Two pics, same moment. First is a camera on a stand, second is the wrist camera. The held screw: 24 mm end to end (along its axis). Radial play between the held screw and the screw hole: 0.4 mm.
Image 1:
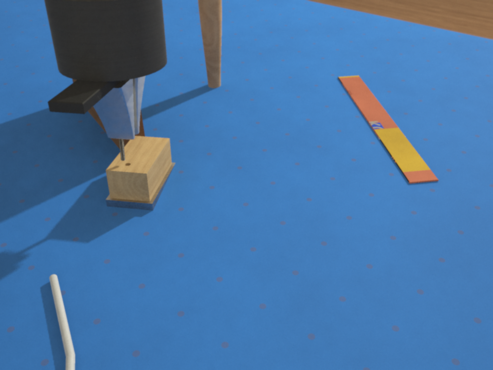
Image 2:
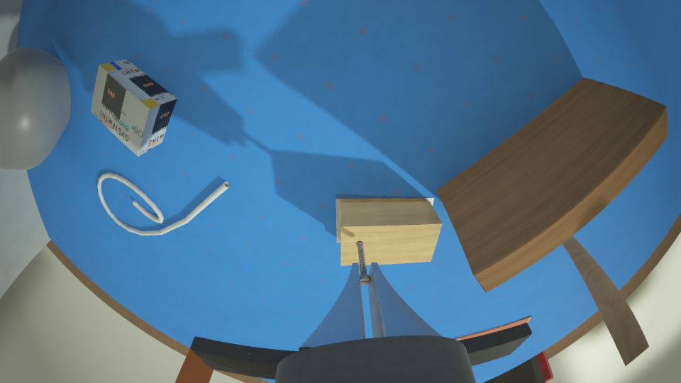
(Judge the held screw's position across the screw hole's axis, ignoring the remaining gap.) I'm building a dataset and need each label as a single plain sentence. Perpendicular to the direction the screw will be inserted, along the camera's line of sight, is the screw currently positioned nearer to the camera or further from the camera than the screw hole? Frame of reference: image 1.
It is positioned further from the camera.

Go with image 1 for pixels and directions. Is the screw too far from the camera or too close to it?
Too far from the camera, by 1.1 mm.

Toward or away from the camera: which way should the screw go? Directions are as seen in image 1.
Toward the camera

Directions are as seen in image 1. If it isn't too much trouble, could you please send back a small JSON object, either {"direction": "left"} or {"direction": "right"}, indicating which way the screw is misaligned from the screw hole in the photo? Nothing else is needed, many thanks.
{"direction": "left"}

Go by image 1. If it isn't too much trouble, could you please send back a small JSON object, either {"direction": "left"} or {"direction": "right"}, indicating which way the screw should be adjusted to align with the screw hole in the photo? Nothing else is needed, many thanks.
{"direction": "right"}
